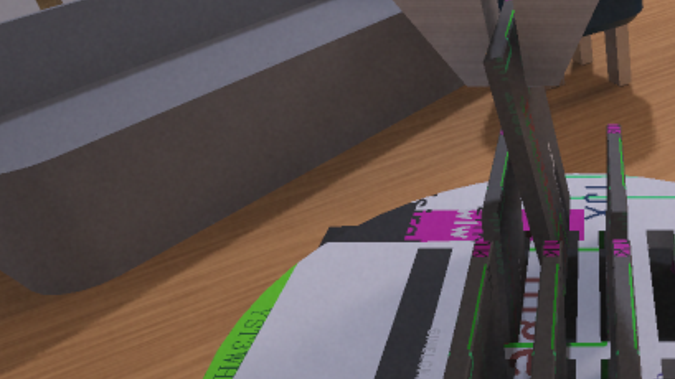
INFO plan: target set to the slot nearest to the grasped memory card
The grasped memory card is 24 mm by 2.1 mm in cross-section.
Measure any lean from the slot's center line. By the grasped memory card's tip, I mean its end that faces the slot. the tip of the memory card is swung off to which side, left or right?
right

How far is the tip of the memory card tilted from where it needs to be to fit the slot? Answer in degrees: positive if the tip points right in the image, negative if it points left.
+10°
